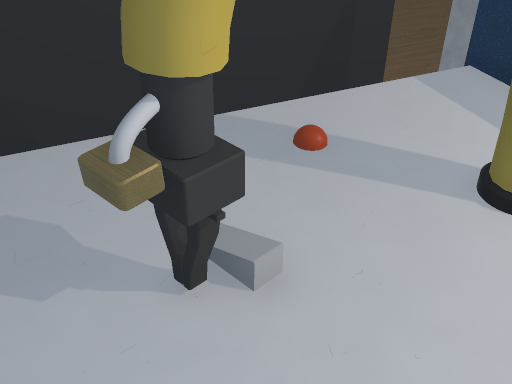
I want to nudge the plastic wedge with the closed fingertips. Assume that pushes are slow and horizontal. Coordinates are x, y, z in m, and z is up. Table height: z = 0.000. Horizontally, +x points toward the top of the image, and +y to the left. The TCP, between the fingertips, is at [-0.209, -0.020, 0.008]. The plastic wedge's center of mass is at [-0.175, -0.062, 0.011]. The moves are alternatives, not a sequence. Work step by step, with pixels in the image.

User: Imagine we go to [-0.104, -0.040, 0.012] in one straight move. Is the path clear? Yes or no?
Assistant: Path of the gripper's tip: [190, 278] to [219, 204]
Height above the table: 0.008 m to 0.012 m
After 0.030 m, a finger hits the plastic wedge at [215, 247].
Answer: No

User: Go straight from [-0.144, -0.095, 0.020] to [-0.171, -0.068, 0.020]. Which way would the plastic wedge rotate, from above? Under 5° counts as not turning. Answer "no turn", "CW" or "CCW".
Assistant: Center of mass: [238, 251]
Path: [273, 223] to [244, 240]
Looking along the push, its line passes 0.001 m left of the center of mass.
That leaves almost no lever to turn it.
Answer: no turn

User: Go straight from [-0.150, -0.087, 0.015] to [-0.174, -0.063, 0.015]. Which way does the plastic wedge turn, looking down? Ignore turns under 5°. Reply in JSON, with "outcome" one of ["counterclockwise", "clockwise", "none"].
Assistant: Center of mass: [238, 251]
Path: [265, 231] to [239, 247]
The line of the push goes through the center of mass.
That leaves almost no lever to turn it.
Answer: {"outcome": "none"}

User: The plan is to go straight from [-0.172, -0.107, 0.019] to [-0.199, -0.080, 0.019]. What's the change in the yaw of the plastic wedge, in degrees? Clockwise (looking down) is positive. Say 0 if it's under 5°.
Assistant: Center of mass: [238, 251]
Path: [287, 243] to [257, 262]
Looking along the push, its line passes 0.029 m left of the center of mass.
Pushing on the left turns it clockwise.
Answer: 27

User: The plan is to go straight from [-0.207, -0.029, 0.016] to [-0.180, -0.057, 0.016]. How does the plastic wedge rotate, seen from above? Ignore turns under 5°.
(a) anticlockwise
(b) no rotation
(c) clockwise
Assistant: Center of mass: [238, 251]
Path: [200, 271] to [232, 251]
The line of the push goes through the center of mass.
That leaves almost no lever to turn it.
Answer: b

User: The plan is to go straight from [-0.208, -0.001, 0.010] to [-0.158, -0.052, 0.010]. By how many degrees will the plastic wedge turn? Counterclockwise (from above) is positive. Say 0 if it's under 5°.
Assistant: Center of mass: [238, 251]
Path: [168, 276] to [228, 240]
Looking along the push, its line passes 0.019 m left of the center of mass.
Pushing on the left turns it clockwise.
Answer: -32
